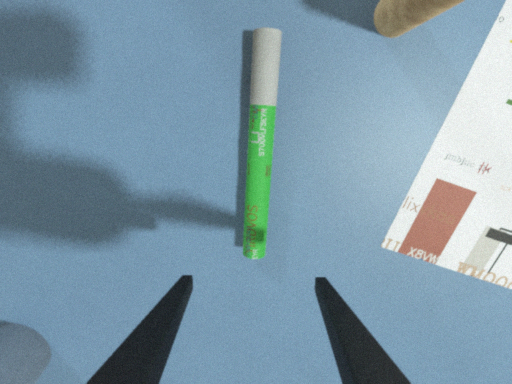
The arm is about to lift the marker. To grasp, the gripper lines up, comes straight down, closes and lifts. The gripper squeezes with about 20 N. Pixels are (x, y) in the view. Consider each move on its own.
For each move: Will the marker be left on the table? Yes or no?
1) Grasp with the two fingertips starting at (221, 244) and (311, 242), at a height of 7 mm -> No
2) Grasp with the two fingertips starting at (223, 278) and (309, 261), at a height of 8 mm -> Yes
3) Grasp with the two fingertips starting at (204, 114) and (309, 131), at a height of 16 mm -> Yes
